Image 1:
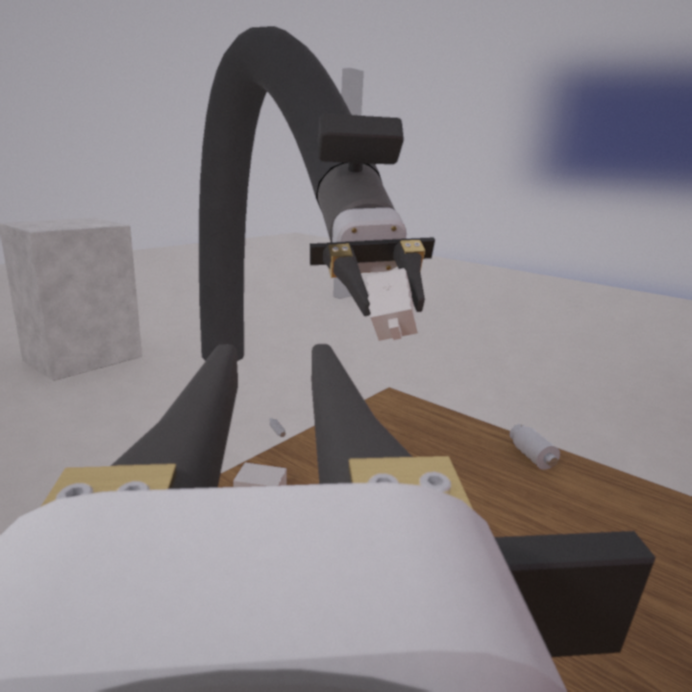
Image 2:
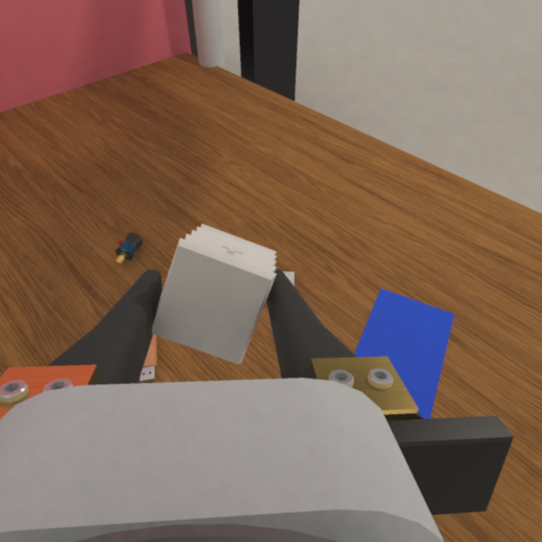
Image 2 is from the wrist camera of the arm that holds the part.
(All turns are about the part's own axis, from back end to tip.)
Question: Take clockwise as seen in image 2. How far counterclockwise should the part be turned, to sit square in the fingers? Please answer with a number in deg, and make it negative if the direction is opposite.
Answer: +20
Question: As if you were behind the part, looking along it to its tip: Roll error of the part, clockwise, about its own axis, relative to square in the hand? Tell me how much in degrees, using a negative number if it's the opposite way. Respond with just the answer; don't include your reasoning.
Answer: +20
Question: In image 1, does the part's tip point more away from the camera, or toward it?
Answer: toward
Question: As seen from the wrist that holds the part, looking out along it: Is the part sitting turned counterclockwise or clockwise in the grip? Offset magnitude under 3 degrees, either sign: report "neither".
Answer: clockwise
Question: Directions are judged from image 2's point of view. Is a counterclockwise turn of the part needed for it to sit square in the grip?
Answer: yes
